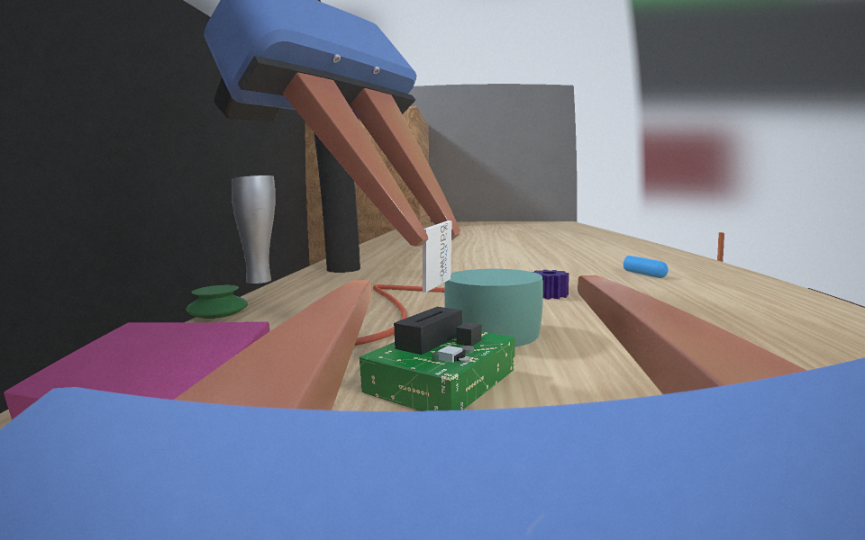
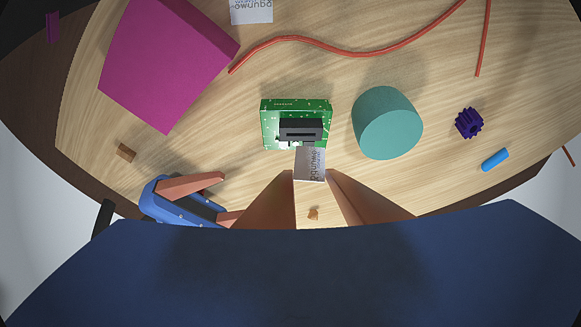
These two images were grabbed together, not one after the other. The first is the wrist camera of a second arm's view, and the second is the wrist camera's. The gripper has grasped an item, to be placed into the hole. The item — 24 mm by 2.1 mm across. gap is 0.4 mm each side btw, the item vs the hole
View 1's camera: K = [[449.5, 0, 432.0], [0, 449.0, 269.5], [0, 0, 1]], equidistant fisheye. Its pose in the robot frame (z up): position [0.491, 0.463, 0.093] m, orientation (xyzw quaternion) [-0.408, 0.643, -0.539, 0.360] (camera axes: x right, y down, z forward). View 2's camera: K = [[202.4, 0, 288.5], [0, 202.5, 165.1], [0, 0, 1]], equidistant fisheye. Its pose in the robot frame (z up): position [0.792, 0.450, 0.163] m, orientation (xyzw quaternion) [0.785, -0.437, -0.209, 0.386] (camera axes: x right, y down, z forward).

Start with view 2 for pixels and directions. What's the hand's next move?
Tilt the item's tail end 7° to the right and 6° nearer to the camera, pivoting on its leading end. Shift the item 7.3 mm to the left and 1.1 mm nearer to the camera. Then push it straight in.
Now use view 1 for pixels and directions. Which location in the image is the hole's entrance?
(429, 315)
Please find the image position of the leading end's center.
(437, 285)
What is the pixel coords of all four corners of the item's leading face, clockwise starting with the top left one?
(422, 291), (447, 278), (450, 279), (426, 292)
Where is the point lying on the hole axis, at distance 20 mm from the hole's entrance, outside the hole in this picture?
(428, 277)
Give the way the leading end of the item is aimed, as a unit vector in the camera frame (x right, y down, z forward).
[-0.01, 0.95, 0.31]
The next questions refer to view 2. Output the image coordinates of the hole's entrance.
(301, 134)
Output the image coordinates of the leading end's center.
(310, 147)
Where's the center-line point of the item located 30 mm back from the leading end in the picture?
(308, 179)
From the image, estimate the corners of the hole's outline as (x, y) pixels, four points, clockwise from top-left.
(286, 133), (315, 133), (314, 136), (286, 136)
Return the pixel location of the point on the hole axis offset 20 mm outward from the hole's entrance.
(302, 151)
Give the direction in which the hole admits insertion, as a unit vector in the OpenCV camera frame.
[-0.01, -0.79, 0.61]
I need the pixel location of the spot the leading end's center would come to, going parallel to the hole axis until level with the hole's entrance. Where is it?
(309, 135)
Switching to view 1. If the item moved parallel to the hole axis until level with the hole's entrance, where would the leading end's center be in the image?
(437, 312)
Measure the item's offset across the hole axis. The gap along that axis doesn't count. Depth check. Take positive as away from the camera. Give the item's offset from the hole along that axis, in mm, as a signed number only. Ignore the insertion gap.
+6.0
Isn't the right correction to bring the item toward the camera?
Yes
